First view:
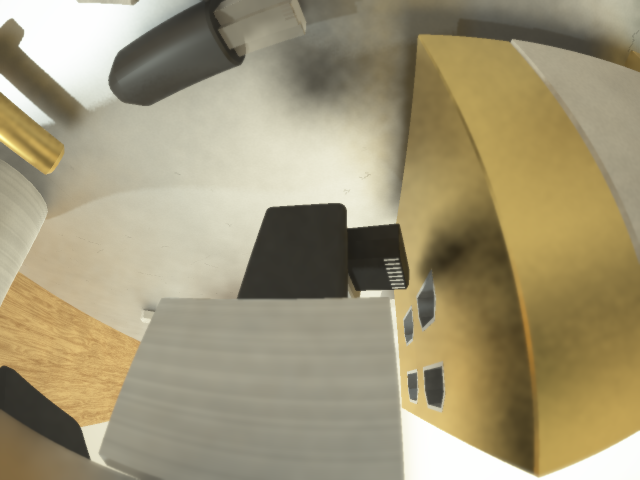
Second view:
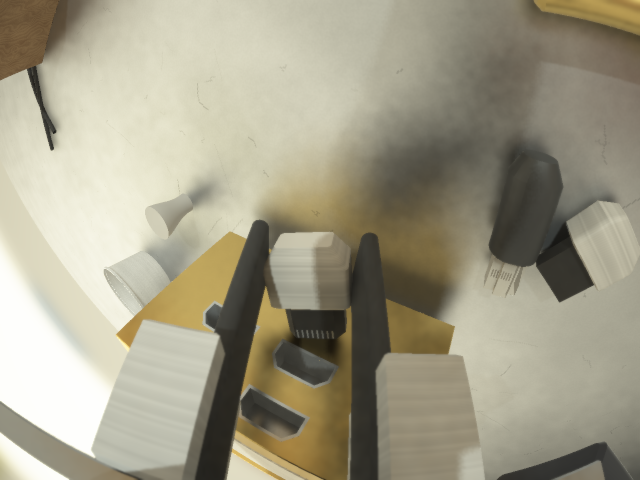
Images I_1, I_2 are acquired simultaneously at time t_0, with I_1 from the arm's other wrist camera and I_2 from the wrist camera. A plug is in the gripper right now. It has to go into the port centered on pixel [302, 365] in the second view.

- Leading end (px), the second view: (317, 330)
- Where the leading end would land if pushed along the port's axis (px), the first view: (418, 260)
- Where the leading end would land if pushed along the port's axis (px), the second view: (317, 335)
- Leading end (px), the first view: (404, 261)
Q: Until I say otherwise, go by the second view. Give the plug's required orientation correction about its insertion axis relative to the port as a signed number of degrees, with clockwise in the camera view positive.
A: 19°
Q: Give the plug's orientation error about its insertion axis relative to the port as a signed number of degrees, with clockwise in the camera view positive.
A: -19°
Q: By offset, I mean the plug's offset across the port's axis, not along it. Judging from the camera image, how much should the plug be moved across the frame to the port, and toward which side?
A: 3.8 mm toward the left
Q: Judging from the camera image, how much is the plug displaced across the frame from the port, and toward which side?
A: 3.8 mm toward the right
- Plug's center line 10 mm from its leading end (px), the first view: (367, 263)
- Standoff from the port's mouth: 3.8 mm
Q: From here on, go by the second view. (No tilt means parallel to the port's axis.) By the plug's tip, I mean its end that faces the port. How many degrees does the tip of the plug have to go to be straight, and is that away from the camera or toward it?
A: 12°, away from the camera
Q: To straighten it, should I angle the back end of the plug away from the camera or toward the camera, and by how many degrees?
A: Toward the camera, 12 degrees
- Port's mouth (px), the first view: (425, 305)
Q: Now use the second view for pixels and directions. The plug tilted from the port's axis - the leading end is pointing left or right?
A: Right
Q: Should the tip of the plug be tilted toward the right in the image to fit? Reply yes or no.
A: no
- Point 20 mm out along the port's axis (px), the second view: (304, 332)
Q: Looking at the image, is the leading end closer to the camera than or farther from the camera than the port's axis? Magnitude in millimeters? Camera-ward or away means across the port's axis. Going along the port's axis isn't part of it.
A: 11.8 mm farther
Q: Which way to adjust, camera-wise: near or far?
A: Near.
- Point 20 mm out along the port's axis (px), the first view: (343, 311)
